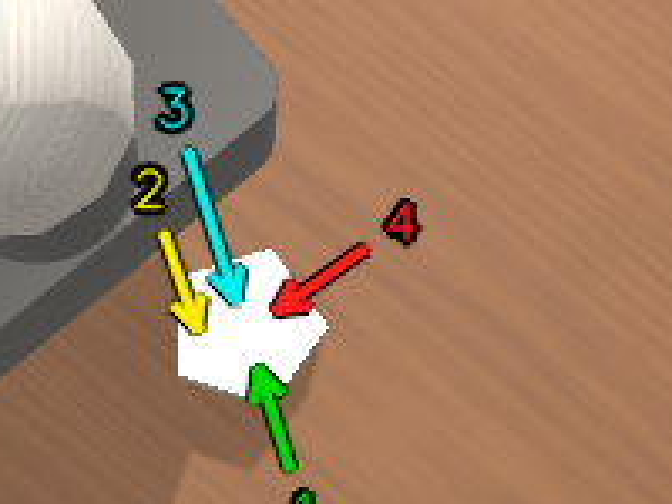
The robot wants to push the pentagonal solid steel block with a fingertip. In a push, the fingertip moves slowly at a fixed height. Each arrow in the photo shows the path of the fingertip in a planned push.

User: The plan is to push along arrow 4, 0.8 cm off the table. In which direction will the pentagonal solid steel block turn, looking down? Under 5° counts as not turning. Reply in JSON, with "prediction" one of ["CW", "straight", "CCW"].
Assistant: {"prediction": "straight"}
